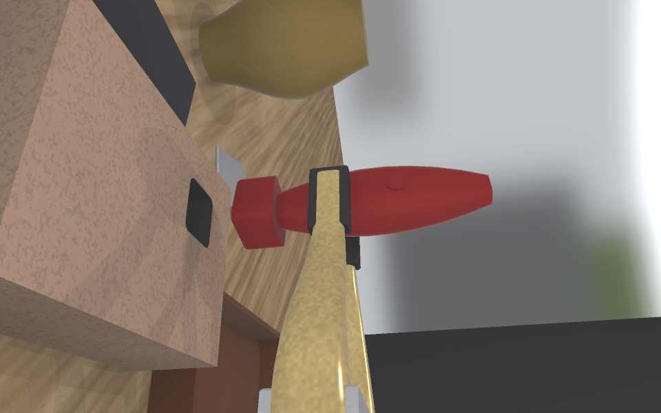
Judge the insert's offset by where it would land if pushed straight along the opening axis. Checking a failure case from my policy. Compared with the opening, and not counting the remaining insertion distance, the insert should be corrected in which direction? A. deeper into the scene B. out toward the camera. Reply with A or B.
B
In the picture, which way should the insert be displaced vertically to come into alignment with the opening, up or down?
Up
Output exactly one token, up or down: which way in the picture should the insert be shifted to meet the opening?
up
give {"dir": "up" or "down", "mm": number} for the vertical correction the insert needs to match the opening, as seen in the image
{"dir": "up", "mm": 1.6}
